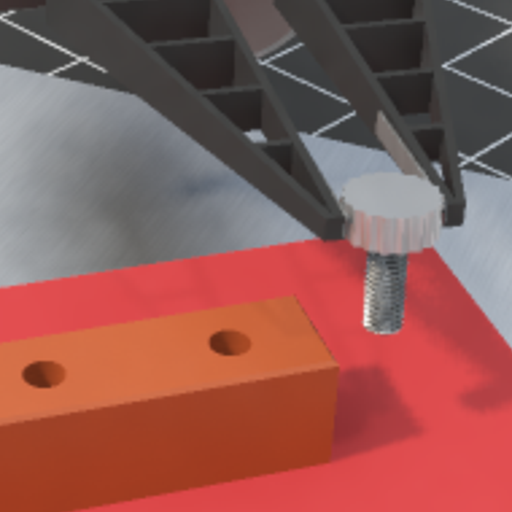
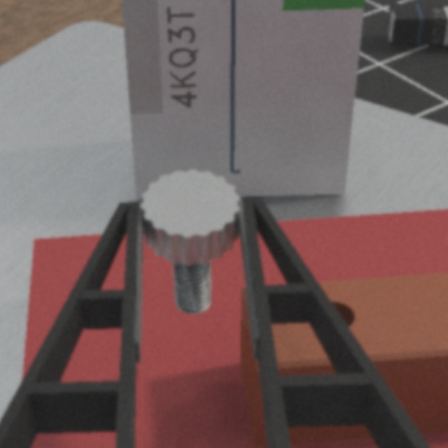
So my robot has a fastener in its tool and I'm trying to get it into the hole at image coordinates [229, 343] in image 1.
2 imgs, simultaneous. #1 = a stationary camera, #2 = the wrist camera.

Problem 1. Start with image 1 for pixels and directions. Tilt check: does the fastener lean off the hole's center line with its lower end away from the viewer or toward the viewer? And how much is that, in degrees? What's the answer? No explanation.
toward, 4 degrees
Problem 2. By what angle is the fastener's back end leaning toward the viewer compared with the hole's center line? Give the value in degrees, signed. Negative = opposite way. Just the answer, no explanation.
-4
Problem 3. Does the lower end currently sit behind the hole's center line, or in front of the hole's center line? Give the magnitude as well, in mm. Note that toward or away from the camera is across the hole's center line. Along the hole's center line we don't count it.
behind, 7 mm
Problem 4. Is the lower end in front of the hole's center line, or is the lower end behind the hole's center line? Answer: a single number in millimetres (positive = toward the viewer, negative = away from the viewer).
-7
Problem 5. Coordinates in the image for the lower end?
(382, 325)
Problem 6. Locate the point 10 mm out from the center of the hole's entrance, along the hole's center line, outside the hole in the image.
(232, 301)
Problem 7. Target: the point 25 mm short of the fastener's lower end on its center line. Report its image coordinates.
(390, 212)
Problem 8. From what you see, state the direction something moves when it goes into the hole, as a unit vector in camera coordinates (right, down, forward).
[-0.02, 0.84, 0.54]
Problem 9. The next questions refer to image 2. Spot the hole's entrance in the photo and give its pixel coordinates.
(334, 315)
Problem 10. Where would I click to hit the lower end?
(192, 301)
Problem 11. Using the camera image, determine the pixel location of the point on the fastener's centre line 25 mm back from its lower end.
(190, 215)
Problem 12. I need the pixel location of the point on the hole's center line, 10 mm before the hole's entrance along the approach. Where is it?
(338, 280)
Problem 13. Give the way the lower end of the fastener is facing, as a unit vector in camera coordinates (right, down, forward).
[0.05, 0.76, 0.65]
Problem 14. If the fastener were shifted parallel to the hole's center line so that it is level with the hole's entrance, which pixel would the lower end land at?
(193, 308)
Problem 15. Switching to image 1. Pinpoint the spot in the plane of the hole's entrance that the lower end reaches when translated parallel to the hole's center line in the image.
(381, 334)
